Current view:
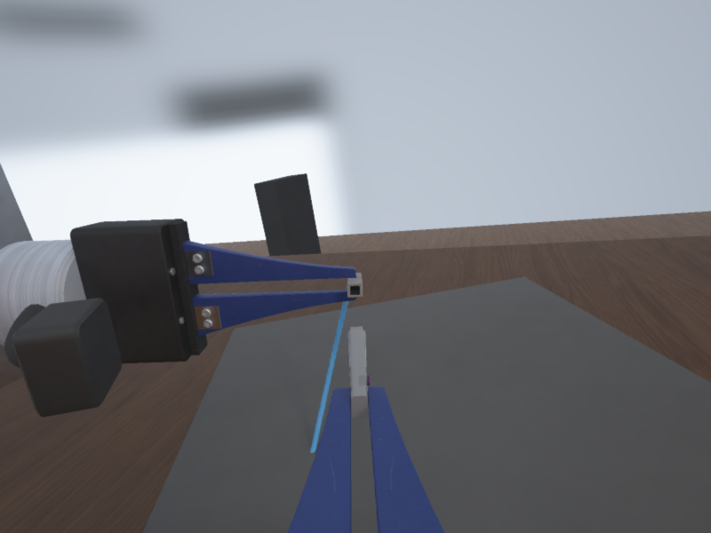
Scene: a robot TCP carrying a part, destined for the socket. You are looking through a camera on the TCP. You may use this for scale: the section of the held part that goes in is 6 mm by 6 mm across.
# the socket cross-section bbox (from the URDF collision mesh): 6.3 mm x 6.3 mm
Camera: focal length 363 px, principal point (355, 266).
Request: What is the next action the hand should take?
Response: It's lined up and straight, so slide it straight in.
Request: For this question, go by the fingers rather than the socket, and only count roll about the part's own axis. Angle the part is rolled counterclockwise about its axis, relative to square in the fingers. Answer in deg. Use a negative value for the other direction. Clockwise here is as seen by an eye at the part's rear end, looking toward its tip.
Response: 0
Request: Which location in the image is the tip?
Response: (356, 332)
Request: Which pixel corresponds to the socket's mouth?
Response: (354, 290)
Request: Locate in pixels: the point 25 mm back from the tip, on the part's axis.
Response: (357, 358)
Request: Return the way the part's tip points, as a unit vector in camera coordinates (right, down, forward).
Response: [-0.01, -0.28, 0.96]
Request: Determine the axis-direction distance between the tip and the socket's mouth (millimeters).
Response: 60 mm
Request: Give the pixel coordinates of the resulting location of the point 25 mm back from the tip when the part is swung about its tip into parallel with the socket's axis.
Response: (357, 358)
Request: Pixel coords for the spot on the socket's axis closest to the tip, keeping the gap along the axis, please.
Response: (356, 332)
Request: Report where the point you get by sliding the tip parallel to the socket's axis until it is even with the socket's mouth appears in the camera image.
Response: (354, 290)
